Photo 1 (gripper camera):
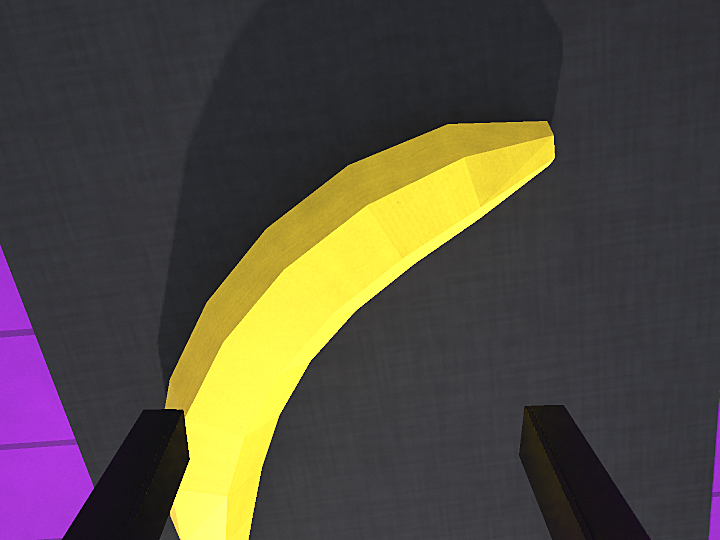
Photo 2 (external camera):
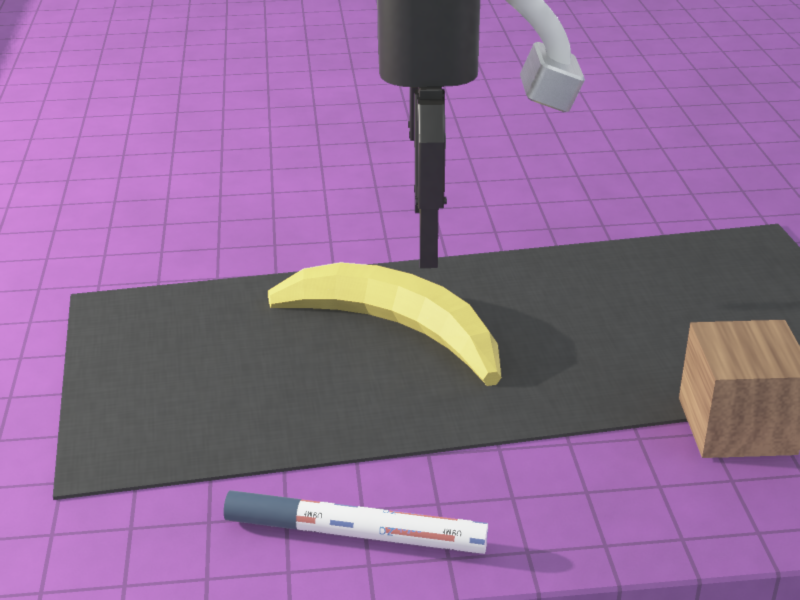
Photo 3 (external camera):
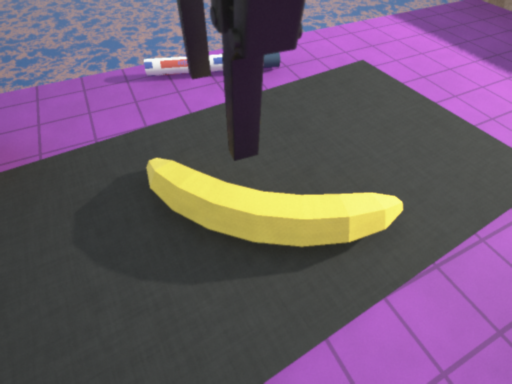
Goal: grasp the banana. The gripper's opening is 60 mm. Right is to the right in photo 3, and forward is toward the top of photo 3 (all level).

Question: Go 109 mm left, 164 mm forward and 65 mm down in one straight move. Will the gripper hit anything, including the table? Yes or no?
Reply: No
